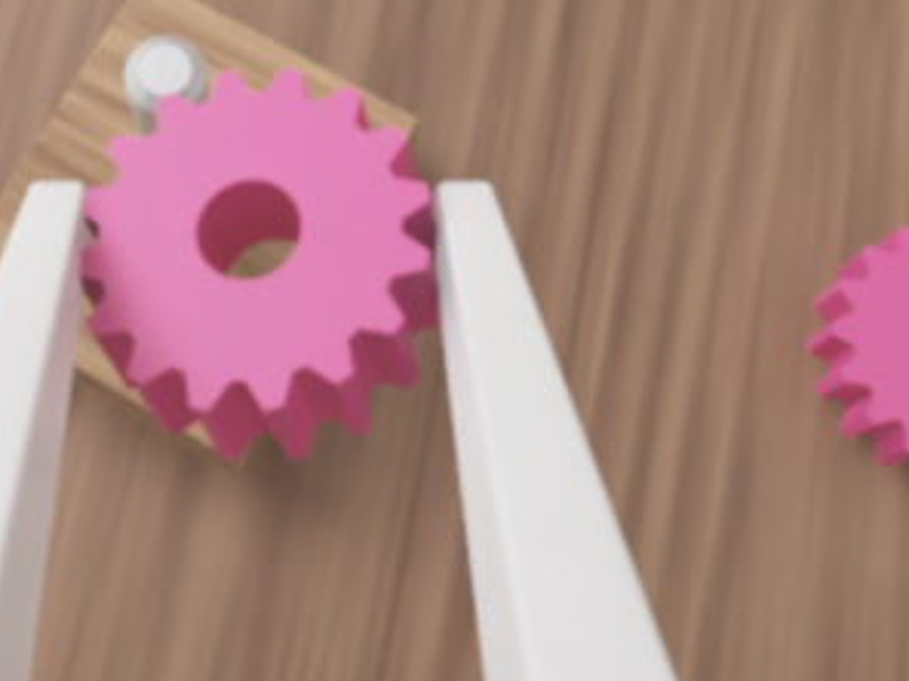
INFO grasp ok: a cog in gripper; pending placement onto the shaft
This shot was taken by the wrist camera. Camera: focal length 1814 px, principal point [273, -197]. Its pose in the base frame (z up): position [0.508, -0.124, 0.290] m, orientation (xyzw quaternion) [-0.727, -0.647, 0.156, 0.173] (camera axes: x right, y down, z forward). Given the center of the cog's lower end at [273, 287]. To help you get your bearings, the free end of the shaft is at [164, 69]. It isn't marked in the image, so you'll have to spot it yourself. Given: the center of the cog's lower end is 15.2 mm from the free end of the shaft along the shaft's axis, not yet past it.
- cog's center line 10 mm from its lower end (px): [254, 243]
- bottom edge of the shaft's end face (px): [164, 94]
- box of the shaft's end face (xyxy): [138, 44, 191, 94]
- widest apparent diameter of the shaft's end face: 53 px
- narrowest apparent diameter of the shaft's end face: 50 px
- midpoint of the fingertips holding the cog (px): [261, 217]
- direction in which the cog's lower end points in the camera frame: [0.17, 0.60, 0.78]
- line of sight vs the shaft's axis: 19°
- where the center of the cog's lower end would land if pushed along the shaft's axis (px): [274, 320]
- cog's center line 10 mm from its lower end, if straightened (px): [273, 263]
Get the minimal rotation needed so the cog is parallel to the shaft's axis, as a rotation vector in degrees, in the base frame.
[-8, 12, 0]
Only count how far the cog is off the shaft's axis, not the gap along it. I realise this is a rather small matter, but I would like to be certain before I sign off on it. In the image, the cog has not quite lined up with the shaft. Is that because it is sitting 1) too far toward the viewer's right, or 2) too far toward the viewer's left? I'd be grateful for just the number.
1
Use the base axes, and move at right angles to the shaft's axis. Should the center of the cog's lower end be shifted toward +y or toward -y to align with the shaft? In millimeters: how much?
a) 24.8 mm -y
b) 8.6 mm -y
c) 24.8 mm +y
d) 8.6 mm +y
b
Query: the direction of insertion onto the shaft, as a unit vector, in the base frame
[0.00, 0.00, -1.00]
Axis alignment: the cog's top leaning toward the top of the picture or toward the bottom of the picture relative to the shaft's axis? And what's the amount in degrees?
11° up
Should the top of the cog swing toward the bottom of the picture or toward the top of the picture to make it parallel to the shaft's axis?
down
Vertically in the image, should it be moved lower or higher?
Higher
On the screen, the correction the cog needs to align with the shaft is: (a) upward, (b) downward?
(a) upward
